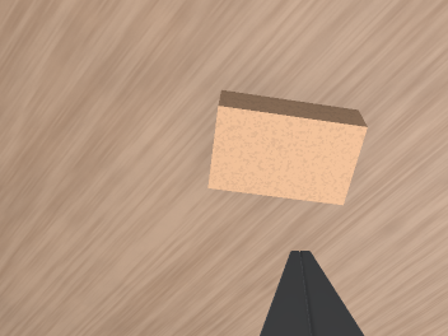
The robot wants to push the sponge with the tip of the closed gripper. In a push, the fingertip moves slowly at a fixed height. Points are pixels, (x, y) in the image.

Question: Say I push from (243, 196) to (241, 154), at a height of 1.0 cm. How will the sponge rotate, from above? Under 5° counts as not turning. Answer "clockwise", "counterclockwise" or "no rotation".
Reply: clockwise
